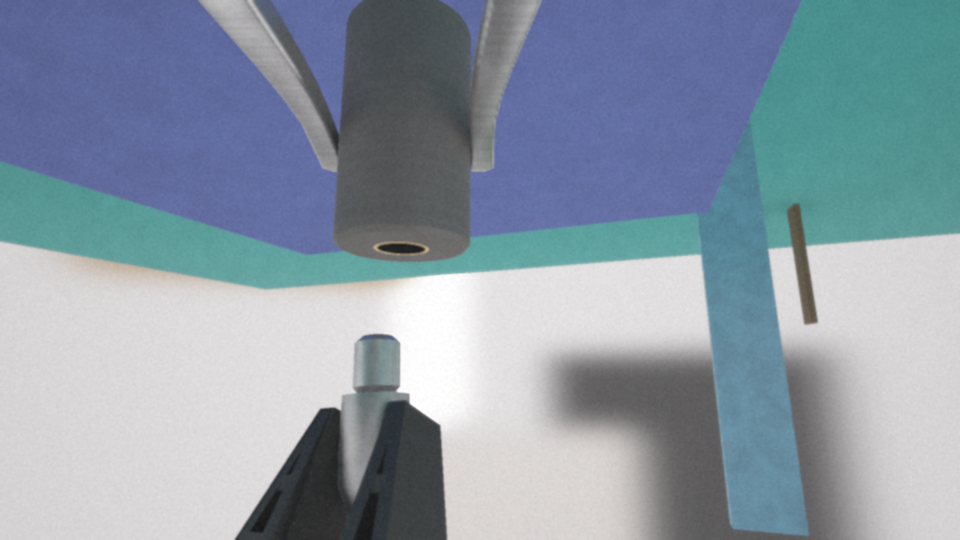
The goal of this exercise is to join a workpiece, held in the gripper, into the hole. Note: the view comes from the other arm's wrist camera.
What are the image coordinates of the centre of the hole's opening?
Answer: (401, 248)
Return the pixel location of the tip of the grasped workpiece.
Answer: (378, 336)
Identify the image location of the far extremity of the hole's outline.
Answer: (400, 254)
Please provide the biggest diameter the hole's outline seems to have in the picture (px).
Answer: 49
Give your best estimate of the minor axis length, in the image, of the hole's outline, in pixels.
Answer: 11
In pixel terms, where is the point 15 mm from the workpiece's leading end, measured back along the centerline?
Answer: (376, 399)
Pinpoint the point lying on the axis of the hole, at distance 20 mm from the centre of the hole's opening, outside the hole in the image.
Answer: (398, 330)
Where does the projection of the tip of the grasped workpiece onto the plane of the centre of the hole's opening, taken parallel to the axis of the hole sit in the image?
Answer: (381, 253)
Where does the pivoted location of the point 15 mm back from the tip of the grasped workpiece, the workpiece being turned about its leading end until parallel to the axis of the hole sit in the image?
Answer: (375, 399)
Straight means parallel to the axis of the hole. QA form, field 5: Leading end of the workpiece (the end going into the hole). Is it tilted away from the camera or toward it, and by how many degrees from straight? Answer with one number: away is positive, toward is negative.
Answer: 8.7°
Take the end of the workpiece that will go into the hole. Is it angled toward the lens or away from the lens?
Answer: Away from the lens
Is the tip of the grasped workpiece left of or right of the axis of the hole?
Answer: Left
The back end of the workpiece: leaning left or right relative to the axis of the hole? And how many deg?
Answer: 1.1 degrees right
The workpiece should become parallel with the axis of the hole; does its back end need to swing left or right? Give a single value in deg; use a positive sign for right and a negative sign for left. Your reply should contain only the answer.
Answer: -1.1
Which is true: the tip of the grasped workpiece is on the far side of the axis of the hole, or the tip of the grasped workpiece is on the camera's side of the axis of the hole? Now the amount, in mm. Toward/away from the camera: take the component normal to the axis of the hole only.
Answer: 6.3 mm to the far side
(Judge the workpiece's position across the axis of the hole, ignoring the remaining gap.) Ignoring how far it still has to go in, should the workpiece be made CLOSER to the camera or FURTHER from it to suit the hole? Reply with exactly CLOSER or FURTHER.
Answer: CLOSER
